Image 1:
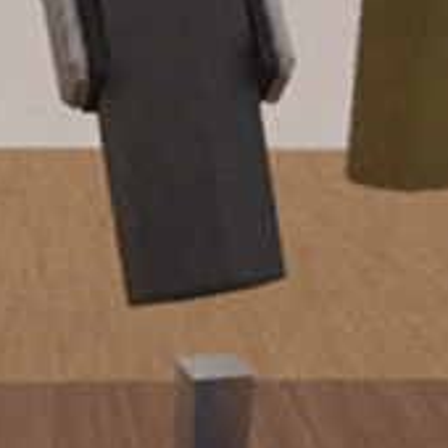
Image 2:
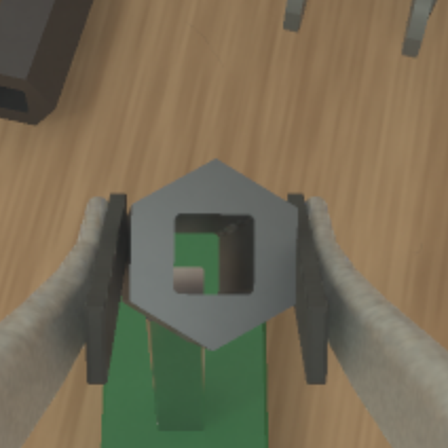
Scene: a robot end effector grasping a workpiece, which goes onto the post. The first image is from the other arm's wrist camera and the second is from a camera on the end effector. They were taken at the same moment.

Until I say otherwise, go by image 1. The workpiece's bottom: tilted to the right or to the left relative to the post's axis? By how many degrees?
12° right

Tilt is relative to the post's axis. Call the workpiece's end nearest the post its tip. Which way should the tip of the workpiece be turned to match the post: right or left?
Left

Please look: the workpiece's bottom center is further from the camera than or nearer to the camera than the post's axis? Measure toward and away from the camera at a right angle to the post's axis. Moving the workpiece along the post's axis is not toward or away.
nearer

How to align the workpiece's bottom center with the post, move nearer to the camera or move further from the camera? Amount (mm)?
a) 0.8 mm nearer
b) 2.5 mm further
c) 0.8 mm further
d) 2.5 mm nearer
c

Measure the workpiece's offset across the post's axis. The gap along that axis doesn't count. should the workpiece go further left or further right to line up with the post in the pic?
further right

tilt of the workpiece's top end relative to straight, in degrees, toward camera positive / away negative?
-20°

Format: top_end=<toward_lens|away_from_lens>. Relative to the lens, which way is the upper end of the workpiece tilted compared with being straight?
top_end=away_from_lens
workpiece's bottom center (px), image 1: (205, 293)
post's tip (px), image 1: (214, 366)
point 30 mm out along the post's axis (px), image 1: (226, 160)
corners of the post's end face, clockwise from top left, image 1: (174, 357), (234, 353), (256, 374), (194, 379)
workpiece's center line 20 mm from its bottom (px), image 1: (183, 153)
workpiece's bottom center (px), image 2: (187, 264)
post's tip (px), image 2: (175, 294)
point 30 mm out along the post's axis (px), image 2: (171, 212)
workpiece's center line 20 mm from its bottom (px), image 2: (197, 260)
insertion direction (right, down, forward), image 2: [0.00, 0.47, 0.88]
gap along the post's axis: 11.3 mm
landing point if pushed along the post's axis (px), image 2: (188, 293)
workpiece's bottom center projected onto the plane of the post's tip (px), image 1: (201, 367)
